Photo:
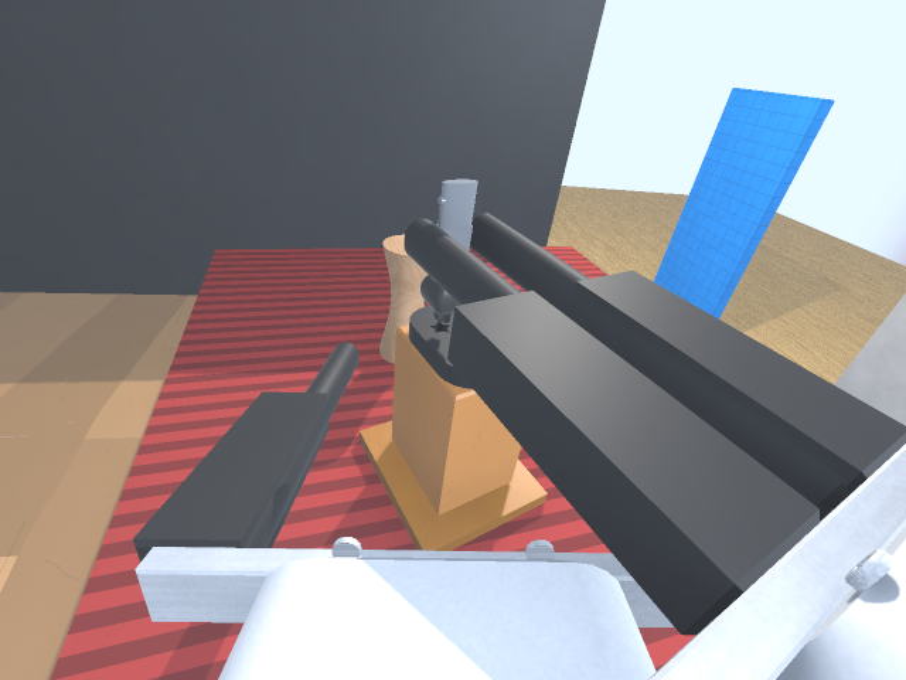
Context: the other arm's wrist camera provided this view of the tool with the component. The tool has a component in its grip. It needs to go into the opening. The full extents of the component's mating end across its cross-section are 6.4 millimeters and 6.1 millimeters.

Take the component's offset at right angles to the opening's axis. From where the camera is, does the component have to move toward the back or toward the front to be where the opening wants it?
back

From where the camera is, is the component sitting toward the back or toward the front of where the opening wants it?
front

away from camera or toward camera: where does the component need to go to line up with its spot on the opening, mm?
away from camera, 3.0 mm

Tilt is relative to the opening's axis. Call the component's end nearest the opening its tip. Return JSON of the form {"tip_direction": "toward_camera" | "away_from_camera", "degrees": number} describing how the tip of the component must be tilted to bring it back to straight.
{"tip_direction": "toward_camera", "degrees": 2}

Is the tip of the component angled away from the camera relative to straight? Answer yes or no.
yes

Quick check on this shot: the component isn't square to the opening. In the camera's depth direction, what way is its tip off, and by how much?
Away from the camera, 2°
